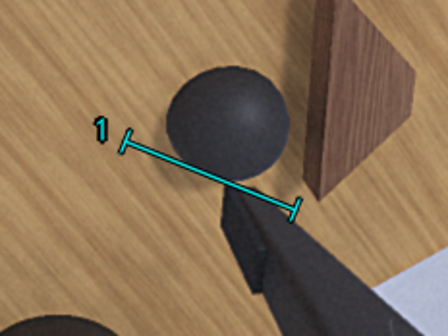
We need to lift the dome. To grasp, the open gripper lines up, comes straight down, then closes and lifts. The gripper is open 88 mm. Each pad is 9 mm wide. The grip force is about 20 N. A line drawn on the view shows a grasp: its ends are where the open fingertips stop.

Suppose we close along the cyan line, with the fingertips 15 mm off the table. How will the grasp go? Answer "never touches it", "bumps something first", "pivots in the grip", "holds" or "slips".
slips
